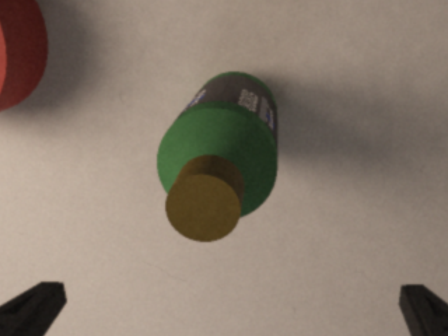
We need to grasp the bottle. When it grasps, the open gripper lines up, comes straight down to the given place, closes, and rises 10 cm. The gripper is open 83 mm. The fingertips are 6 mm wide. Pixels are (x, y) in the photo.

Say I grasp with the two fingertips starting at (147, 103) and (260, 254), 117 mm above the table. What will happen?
It's held firmly, and lifts cleanly.
